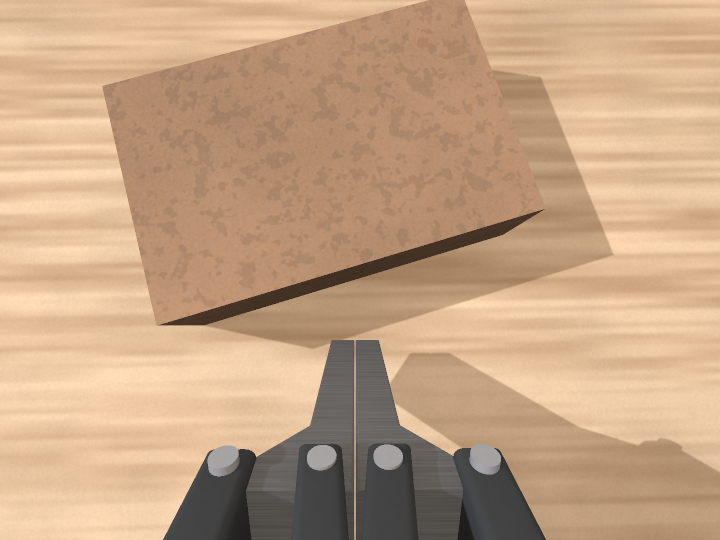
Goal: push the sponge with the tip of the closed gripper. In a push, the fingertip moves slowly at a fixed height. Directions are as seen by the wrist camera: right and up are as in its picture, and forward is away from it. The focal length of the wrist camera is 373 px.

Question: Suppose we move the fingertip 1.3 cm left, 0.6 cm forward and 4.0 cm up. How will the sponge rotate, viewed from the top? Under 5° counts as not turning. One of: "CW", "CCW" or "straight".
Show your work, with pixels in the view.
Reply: The push goes from [355, 366] to [308, 221].
In the view, it goes mostly up.
The center of mass is at [324, 168].
The push's line passes left of the center of mass.
Pushing up, left of the center of mass, turns it clockwise.
Answer: CW
